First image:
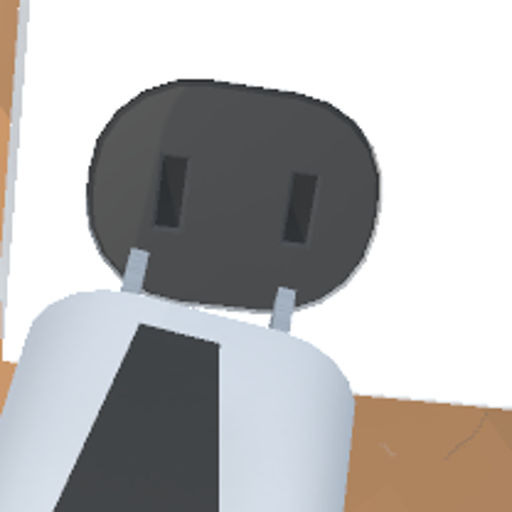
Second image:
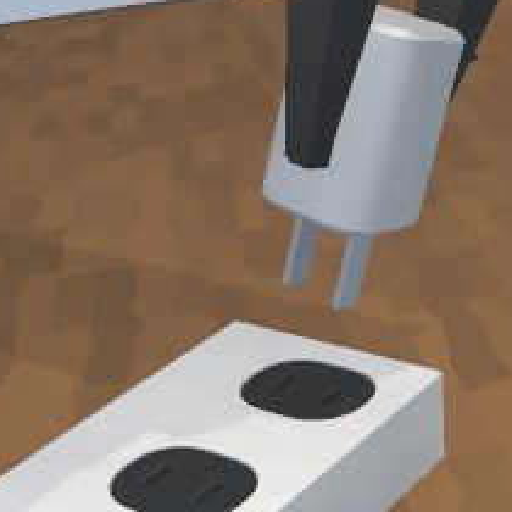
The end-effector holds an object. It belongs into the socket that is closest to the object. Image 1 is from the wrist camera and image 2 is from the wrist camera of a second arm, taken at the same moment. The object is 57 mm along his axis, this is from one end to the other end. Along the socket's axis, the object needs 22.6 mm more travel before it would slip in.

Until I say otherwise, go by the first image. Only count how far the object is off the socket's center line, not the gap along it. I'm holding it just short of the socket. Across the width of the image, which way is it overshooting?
To the left.
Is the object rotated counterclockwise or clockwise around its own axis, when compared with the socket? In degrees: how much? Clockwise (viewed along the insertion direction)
3 degrees clockwise
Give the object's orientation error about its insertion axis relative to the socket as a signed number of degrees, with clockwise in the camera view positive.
3°
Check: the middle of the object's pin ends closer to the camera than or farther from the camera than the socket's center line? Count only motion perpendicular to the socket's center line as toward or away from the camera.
Closer
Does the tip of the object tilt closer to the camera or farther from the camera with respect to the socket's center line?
Closer
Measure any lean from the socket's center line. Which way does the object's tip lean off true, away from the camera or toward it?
Toward
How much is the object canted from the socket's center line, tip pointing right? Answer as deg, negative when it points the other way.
15
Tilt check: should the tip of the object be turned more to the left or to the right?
left
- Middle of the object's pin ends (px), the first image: [208, 295]
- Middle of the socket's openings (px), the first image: [237, 202]
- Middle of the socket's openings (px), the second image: [307, 388]
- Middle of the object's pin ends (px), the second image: [318, 295]
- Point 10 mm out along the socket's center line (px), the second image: [303, 345]
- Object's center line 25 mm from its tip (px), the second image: [347, 176]
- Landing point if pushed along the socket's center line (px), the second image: [326, 395]
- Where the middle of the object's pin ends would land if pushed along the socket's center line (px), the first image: [183, 190]
